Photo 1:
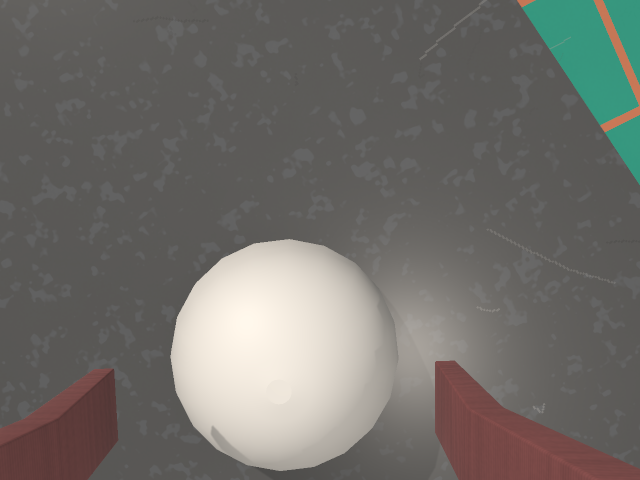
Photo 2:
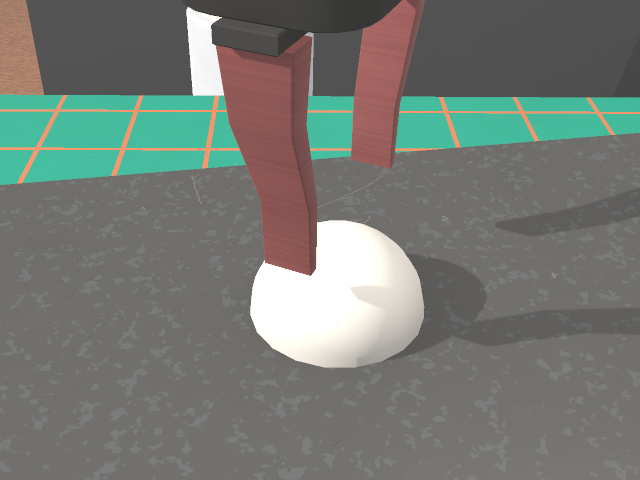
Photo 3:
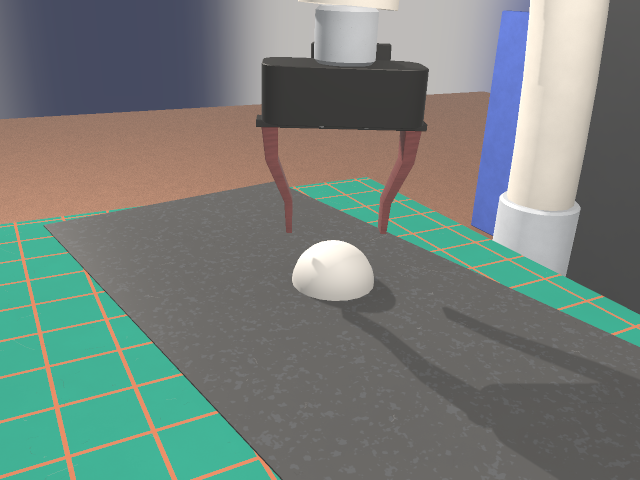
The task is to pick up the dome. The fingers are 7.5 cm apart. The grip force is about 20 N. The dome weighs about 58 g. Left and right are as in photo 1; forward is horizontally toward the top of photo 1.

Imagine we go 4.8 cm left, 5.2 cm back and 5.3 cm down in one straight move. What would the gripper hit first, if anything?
The dome
